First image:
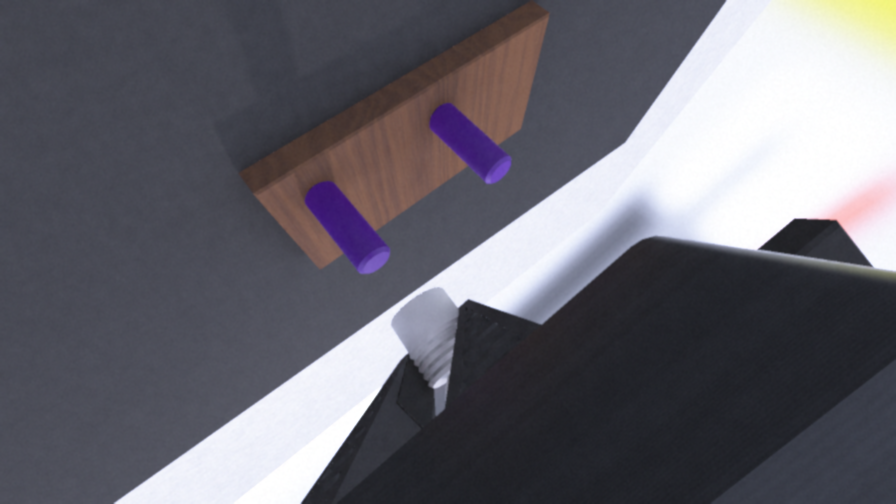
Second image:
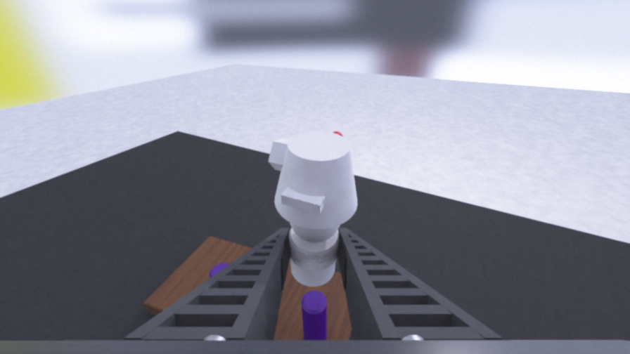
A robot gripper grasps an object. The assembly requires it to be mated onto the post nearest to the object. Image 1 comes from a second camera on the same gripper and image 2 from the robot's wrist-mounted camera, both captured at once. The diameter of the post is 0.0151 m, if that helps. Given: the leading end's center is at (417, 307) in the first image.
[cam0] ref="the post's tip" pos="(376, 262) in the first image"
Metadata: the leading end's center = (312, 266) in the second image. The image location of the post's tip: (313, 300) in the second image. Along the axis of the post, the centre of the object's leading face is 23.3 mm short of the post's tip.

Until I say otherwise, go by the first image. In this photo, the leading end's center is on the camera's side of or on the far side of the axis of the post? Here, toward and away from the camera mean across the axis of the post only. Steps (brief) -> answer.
The first image: leading end at (417, 307), post at (376, 262)
The second image: leading end at (312, 266), post at (313, 300)
Let g be the gap along the axis, d the offset away from the first image's camera, and s the offset to the right in the first image
s ≈ 1.3 mm
In the first image it looks 23.2 mm out along the axis: 0.92 g + 0.4 d = 23.2
In the second image it looks 17.1 mm out along the axis: 0.56 g + 0.8 d + 0.23 s = 17.1
Solving: g = 23.1 mm, d = 4.8 mm
Answer: Far side
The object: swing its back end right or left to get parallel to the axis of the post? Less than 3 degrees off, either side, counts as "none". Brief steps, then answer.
Leading end at (417, 307)
10 mm back along its center line: (432, 328)
If it were straight, that would be at (434, 327)
The difference has a component of 1.9 px left
At about 2.7 px/mm, that's 1.9 / 2.7 = 0.7 mm
Its back end leans asin(0.7 / 10) = 4° that way, so its leading end points right
Answer: Right
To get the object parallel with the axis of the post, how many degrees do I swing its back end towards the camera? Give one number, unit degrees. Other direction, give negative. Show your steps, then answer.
If it were straight, the object would be seen about 75° from end-on
It's seen about 72° from end-on
Its back end leans 75 - 72 = 3° towards the camera, so its leading end points away from the camera
Answer: -3
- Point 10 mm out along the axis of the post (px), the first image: (391, 281)
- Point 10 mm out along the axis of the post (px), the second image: (313, 289)
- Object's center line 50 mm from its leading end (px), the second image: (316, 198)
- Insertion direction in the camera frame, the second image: [0.02, 0.86, 0.51]
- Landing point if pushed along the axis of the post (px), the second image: (313, 293)
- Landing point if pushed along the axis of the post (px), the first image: (382, 264)
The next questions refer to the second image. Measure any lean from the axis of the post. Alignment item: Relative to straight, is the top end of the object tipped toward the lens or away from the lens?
The top end is tipped 5° toward the lens.
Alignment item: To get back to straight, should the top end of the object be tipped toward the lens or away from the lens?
The top end should be tipped 5° away from the lens.
